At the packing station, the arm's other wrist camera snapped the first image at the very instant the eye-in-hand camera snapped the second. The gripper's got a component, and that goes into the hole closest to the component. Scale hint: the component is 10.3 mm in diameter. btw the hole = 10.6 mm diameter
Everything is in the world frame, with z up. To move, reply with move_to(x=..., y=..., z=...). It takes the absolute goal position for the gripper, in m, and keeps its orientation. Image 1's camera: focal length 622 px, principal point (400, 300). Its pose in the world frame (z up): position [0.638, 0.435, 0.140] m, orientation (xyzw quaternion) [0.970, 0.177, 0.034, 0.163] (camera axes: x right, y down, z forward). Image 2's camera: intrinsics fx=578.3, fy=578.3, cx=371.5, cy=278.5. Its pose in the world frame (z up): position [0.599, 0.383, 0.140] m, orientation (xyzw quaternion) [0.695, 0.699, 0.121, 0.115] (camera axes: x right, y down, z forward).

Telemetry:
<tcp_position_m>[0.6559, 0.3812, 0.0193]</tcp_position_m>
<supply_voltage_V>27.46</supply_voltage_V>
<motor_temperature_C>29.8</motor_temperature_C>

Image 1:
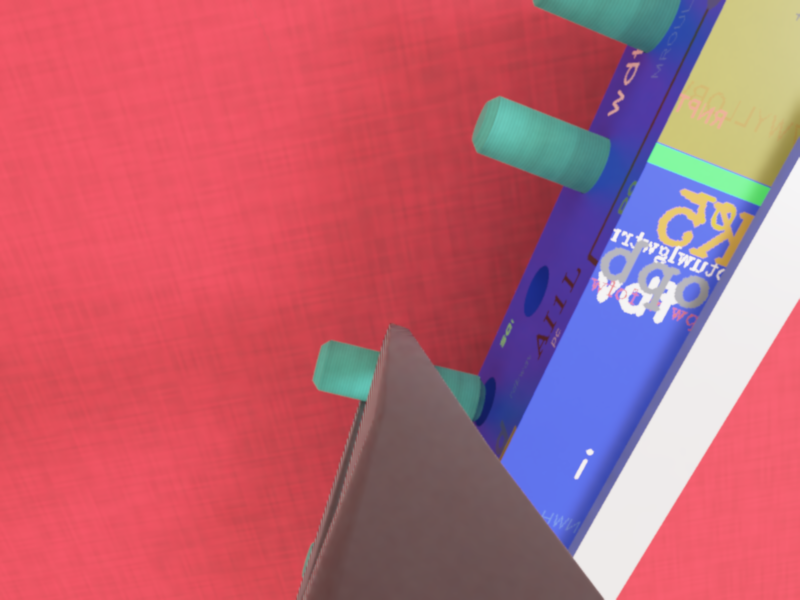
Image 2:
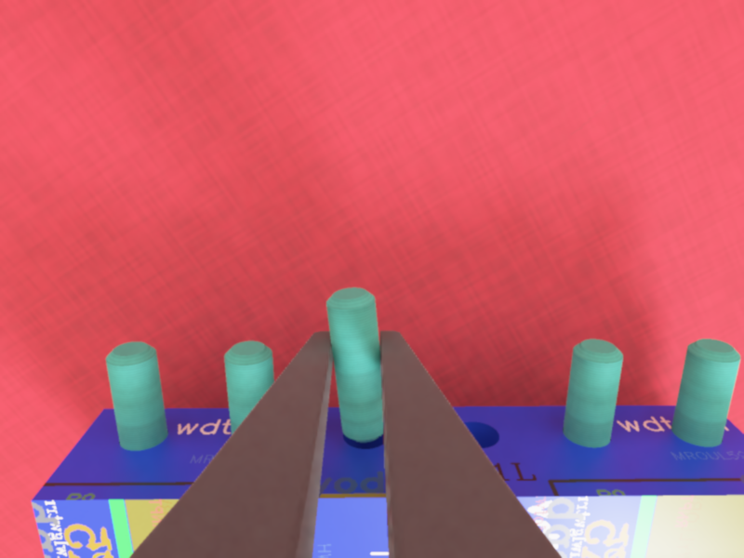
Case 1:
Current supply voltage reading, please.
27.46 V
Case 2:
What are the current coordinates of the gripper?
[0.6559, 0.3812, 0.0193]
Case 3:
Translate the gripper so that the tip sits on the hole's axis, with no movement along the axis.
move_to(x=0.6559, y=0.3812, z=0.0182)
